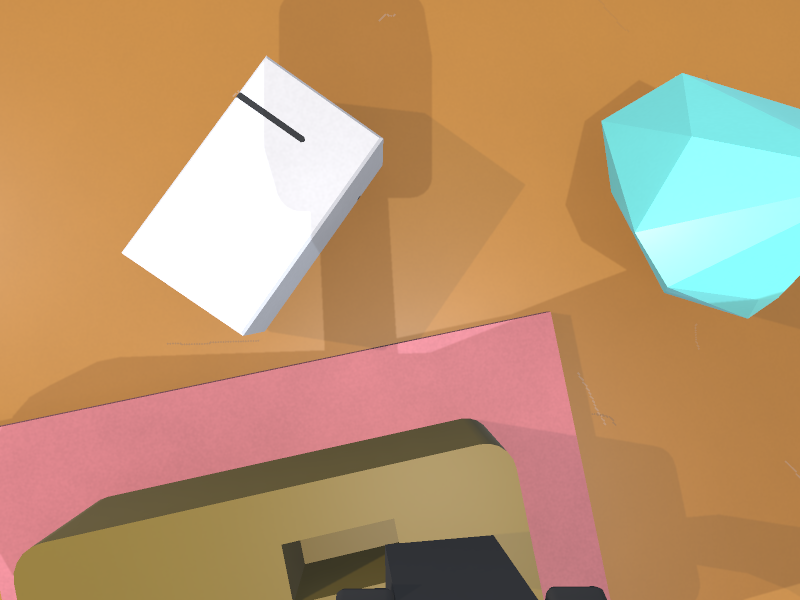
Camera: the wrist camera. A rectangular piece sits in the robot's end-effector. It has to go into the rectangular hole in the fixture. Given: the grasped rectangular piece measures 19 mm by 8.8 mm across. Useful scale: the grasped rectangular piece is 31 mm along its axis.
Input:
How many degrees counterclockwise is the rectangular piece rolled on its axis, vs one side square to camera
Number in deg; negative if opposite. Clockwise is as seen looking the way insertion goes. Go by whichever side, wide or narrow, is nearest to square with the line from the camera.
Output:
-21
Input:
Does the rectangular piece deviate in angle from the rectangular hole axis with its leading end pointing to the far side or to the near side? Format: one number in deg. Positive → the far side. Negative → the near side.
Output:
1
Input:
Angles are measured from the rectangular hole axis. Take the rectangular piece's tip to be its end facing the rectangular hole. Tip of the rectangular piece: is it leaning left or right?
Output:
Left.
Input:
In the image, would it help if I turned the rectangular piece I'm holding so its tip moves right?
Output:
Yes
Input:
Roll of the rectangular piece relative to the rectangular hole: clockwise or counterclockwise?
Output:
Clockwise
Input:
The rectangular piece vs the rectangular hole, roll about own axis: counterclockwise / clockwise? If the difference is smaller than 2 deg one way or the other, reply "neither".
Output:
Clockwise
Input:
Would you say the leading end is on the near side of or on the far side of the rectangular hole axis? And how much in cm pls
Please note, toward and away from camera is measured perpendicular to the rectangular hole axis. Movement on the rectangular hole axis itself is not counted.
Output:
Near side, 0.31 cm
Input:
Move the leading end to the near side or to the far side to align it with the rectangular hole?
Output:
Far side
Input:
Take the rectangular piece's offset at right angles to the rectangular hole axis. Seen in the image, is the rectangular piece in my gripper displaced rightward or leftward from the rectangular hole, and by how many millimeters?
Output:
Rightward, 17.3 mm
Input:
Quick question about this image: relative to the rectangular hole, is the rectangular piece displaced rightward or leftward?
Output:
It's displaced rightward.
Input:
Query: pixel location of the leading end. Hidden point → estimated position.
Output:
[440, 565]
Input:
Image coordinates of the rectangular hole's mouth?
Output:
[344, 561]
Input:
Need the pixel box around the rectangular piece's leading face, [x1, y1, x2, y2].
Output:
[385, 535, 494, 597]
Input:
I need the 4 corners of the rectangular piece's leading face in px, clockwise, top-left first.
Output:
[385, 544], [493, 535], [494, 586], [385, 597]
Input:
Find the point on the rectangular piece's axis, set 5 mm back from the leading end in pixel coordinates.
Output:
[447, 583]
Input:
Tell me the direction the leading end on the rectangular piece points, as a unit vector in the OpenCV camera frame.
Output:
[-0.14, 0.04, 0.99]
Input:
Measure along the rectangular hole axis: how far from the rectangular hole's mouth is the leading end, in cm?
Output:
0.90 cm
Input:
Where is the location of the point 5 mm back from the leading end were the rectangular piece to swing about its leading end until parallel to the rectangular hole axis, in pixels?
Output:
[445, 584]
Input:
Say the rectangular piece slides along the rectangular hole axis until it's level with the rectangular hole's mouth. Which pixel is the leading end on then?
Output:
[433, 538]
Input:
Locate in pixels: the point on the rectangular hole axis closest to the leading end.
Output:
[339, 592]
